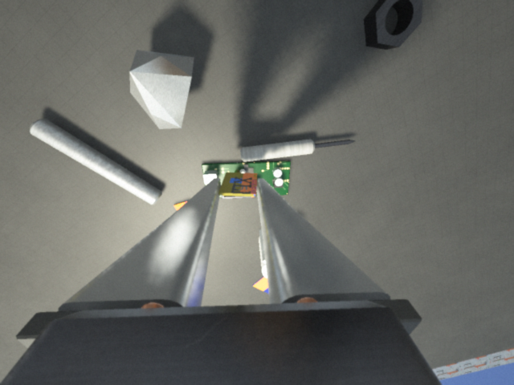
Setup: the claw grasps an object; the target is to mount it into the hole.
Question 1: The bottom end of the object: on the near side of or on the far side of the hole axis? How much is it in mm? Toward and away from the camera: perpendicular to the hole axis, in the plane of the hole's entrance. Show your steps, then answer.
Leading end at (241,173), hole at (238,194)
Gap along the axis ≈ 4.5 mm
Pushed straight in, it lands at (241,171)
Its miss has a component of 23.3 px to the near side
Scale that way ≈ 1.09 px/mm
Offset = 23.3 / 1.09 = 21.4 mm
Answer: 21.4 mm to the near side
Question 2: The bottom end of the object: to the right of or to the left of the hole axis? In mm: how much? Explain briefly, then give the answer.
Leading end at (241,173), hole at (238,194)
Gap along the axis ≈ 4.5 mm
Pushed straight in, it lands at (241,171)
Its miss has a component of 2.3 px right
Scale that way ≈ 1.22 px/mm
Offset = 2.3 / 1.22 = 1.9 mm
Answer: 1.9 mm right
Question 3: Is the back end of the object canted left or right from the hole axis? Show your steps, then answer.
Leading end at (241,173)
30 mm back along its center line: (237,193)
If it were straight, that would be at (241,193)
The difference has a component of 3.8 px left
At about 1.57 px/mm, that's 3.8 / 1.57 = 2.4 mm
Its back end leans asin(2.4 / 30) = 5° that way, so its leading end points right
Answer: left
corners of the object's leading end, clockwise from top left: (226,171), (257,173), (257,175), (226,174)
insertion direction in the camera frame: [-0.06, -0.51, 0.86]
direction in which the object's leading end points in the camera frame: [0.02, -0.51, 0.86]
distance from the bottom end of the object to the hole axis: 21.5 mm
